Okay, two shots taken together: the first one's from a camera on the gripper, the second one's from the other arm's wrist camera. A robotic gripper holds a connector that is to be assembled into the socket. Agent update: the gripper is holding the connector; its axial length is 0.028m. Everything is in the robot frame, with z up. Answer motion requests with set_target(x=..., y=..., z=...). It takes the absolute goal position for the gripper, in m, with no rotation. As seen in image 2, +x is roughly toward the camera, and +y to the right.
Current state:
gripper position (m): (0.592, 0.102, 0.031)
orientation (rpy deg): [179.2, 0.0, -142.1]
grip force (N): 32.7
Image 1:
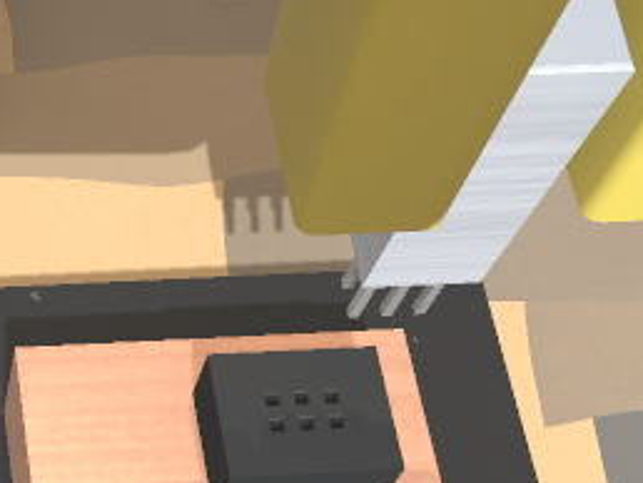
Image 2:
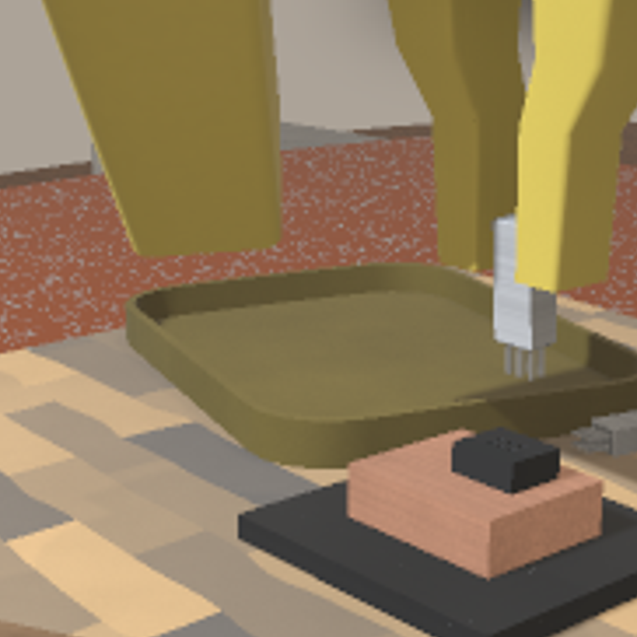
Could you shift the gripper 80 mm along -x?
set_target(x=0.512, y=0.102, z=0.031)
